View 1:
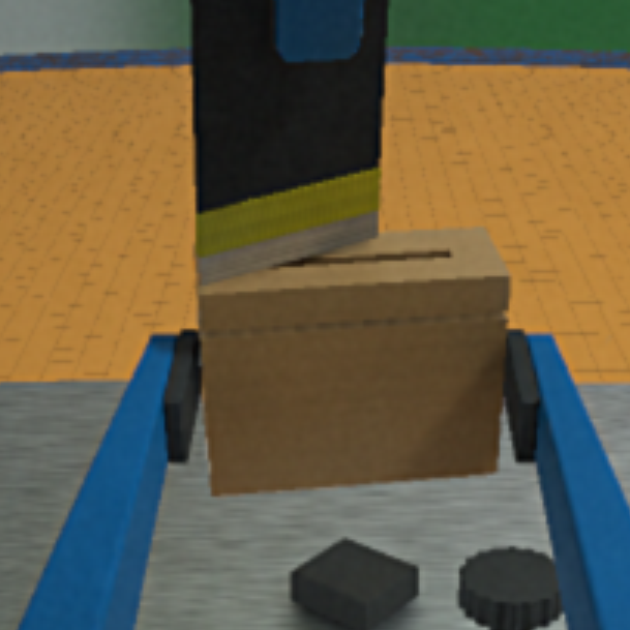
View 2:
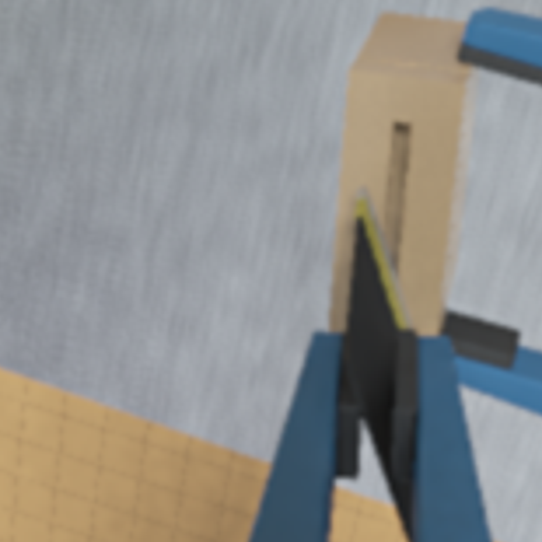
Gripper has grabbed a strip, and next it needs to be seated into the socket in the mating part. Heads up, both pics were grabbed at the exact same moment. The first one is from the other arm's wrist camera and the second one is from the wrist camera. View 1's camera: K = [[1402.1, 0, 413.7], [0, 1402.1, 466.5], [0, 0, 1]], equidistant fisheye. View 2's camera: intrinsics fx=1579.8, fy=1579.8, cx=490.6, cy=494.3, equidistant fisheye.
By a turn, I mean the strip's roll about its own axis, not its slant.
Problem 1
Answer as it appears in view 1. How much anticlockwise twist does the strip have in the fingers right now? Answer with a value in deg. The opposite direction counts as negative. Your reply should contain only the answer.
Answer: 19
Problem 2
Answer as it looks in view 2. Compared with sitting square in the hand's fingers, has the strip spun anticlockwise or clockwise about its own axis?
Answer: Anticlockwise
